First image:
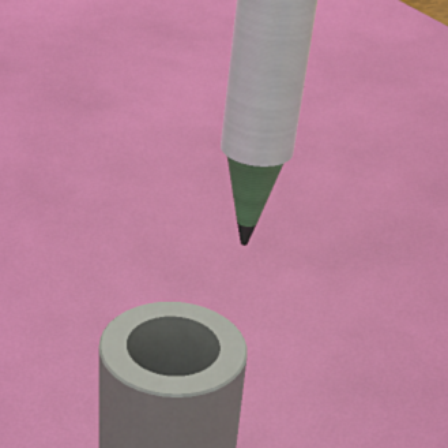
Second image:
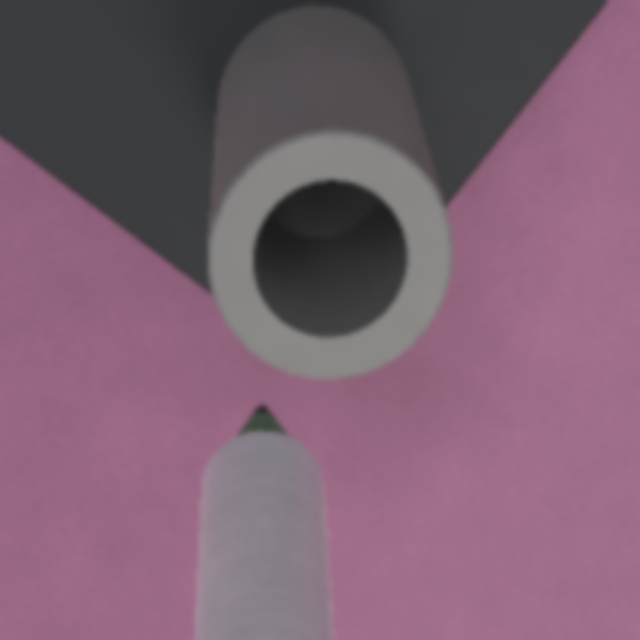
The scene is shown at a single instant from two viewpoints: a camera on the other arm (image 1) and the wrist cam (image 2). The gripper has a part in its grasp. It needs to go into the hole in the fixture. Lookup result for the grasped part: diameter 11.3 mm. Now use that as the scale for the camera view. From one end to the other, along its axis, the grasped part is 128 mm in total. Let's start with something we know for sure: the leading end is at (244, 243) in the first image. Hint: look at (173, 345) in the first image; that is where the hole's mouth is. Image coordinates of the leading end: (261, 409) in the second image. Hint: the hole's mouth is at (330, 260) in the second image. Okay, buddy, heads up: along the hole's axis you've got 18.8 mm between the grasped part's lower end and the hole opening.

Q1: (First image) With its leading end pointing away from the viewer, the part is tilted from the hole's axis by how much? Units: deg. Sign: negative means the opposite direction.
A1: -3

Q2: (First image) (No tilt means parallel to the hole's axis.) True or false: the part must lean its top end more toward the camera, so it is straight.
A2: True

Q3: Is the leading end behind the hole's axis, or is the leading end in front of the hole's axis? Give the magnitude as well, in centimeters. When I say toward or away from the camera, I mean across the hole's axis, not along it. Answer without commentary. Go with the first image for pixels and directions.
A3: Behind, 0.47 cm

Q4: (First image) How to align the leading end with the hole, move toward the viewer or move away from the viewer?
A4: Toward

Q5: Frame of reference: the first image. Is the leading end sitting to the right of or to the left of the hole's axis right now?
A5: Right

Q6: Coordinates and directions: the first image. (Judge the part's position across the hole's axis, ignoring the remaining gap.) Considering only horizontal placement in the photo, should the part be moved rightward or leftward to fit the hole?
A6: It should be moved leftward.
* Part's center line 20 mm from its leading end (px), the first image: (259, 130)
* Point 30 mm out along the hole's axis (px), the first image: (182, 194)
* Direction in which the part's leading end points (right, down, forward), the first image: [-0.08, 0.79, 0.61]
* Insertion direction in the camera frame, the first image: [-0.05, 0.76, 0.65]
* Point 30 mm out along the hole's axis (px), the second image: (340, 361)
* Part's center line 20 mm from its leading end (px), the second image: (262, 504)
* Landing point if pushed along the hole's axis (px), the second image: (261, 344)
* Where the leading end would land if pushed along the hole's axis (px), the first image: (234, 333)

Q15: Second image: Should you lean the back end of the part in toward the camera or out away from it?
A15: toward

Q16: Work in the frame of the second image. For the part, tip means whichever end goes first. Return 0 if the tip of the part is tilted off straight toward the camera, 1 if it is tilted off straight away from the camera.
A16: 0
